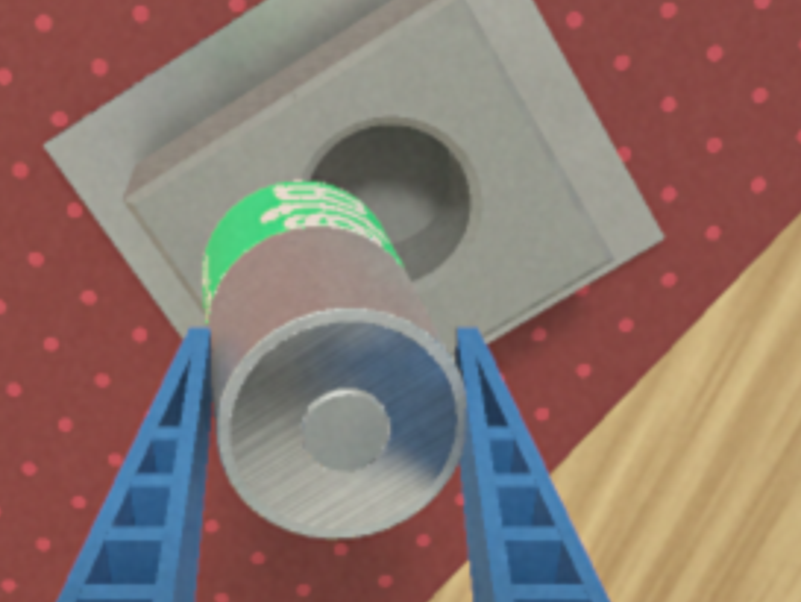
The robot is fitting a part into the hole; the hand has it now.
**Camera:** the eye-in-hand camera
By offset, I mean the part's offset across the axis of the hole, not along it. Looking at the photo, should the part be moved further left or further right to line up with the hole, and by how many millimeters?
Further right, 19 mm

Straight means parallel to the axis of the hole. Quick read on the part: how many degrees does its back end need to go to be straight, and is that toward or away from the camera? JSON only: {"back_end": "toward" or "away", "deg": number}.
{"back_end": "toward", "deg": 2}

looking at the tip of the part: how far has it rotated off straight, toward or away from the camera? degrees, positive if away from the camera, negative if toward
-2°

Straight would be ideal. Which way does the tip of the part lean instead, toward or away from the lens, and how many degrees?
Toward the lens, 2°

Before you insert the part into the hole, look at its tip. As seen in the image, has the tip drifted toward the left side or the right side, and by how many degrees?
The left side, 4 degrees

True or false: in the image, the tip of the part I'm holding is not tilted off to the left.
False
